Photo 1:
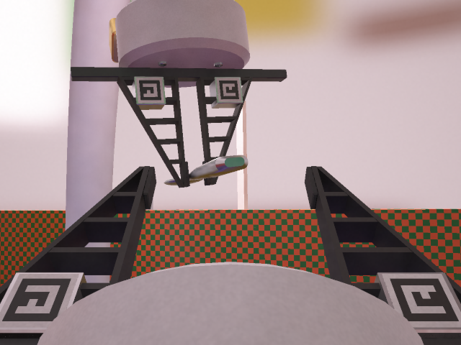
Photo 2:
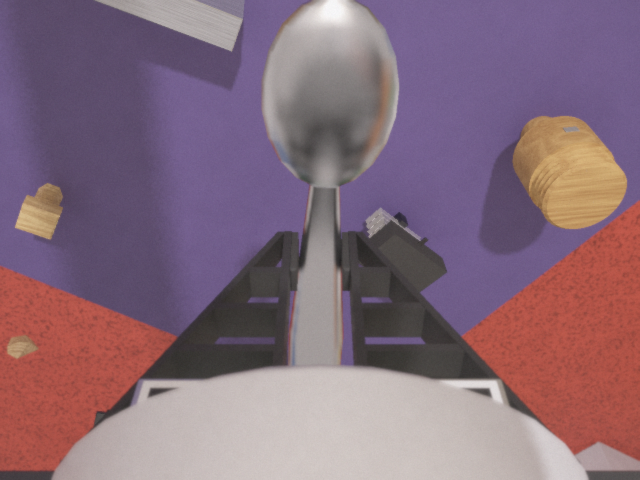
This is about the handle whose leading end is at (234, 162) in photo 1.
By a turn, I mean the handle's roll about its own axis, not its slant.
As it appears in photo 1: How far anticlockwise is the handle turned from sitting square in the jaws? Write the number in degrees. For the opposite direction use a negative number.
1
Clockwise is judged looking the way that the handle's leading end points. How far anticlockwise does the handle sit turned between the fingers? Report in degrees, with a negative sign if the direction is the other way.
-1
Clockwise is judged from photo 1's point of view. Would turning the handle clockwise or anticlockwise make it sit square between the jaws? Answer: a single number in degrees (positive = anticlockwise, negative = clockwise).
-1
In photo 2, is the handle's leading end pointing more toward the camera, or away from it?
away
